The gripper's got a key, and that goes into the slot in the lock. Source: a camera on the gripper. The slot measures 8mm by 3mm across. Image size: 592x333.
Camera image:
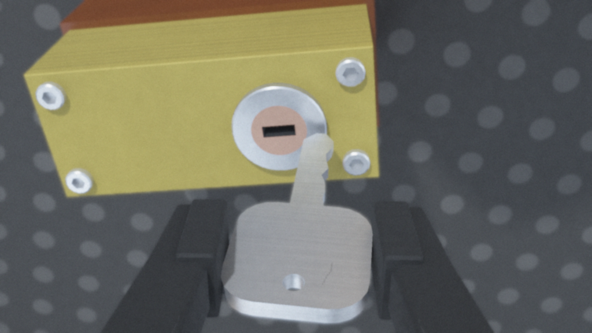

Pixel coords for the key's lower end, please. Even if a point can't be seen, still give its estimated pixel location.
(321, 138)
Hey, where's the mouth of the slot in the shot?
(278, 130)
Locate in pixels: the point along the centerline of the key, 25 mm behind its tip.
(308, 205)
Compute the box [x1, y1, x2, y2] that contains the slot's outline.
[261, 124, 296, 137]
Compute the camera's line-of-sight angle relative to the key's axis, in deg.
35
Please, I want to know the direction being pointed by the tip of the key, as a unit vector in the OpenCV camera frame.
[0.13, -0.59, 0.80]
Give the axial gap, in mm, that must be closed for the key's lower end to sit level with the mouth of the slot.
2.6 mm
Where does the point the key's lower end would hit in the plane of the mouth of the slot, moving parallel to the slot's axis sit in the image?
(321, 132)
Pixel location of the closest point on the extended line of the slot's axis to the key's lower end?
(278, 136)
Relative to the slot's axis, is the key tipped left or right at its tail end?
Left
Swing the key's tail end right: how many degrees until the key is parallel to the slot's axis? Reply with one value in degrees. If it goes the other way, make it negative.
5
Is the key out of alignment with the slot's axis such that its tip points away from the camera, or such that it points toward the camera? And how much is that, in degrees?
5 degrees toward
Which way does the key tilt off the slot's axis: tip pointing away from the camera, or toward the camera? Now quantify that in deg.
5 degrees toward
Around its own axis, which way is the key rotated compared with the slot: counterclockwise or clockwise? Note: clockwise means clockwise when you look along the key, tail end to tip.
Clockwise
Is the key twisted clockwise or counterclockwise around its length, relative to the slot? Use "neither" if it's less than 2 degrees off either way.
Clockwise
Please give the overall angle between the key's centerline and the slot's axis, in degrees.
7
